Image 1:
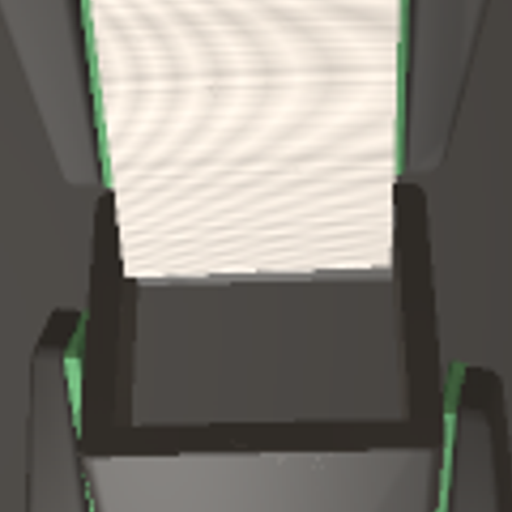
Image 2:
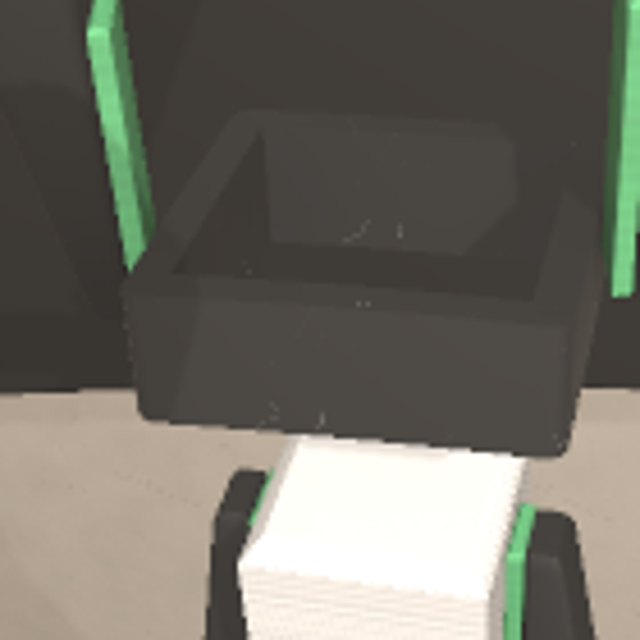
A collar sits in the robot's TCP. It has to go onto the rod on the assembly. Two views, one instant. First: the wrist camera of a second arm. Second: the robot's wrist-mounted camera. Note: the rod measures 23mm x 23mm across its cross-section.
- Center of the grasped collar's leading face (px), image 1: (260, 308)
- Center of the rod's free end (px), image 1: (254, 204)
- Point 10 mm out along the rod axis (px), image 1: (258, 284)
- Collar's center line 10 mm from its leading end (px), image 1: (264, 368)
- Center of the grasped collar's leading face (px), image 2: (388, 327)
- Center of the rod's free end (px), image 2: (389, 478)
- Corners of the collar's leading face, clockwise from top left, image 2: (245, 223), (610, 252), (565, 464), (133, 423)
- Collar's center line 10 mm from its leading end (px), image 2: (385, 228)
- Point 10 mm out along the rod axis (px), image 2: (384, 397)
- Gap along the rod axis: 15.8 mm
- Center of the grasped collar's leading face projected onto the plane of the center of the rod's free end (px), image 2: (394, 457)
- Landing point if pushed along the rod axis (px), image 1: (255, 186)
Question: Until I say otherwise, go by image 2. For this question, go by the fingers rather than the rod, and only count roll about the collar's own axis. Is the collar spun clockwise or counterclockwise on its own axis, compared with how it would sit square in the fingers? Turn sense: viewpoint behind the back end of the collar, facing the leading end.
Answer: Clockwise
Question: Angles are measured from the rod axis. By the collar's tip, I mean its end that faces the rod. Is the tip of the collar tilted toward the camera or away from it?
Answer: toward
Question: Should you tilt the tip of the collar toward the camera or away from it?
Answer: away
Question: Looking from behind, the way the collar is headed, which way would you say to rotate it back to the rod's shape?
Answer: Clockwise.
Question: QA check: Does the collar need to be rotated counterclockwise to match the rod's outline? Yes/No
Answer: No
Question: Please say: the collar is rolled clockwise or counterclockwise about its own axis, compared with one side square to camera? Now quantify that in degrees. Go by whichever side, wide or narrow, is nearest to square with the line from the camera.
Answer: Clockwise, 12 degrees
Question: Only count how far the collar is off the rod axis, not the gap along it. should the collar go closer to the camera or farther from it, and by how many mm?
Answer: closer to the camera, 2.7 mm
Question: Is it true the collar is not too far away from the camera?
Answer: No
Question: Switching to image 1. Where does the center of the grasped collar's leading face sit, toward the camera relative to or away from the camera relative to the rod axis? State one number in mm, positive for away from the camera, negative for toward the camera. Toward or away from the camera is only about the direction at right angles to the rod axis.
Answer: 2.8
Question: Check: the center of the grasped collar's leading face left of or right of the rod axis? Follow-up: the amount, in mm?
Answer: Right, 0.1 mm
